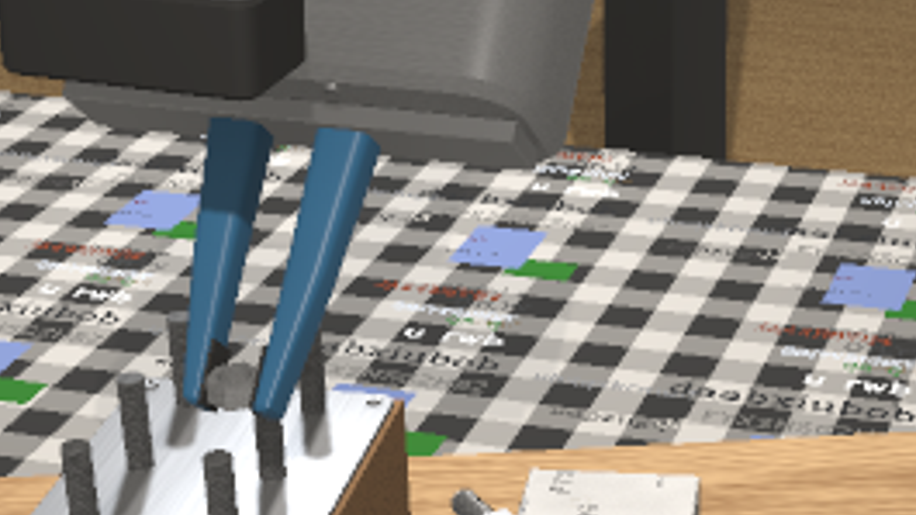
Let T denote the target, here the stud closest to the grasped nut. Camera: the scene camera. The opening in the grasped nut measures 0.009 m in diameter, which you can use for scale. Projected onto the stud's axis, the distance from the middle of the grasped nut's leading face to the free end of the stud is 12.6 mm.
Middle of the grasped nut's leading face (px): (237, 398)
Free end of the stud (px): (217, 456)
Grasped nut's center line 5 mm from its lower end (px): (235, 381)
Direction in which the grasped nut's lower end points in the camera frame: [0.02, 0.86, 0.51]
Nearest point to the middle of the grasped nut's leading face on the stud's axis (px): (212, 412)
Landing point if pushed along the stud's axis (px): (241, 442)

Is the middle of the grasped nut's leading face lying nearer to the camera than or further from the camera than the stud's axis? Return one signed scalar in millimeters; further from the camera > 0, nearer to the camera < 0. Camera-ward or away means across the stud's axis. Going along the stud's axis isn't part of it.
6.4

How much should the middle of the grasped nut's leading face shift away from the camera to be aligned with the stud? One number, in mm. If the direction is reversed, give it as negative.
-6.4
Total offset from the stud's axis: 9.1 mm
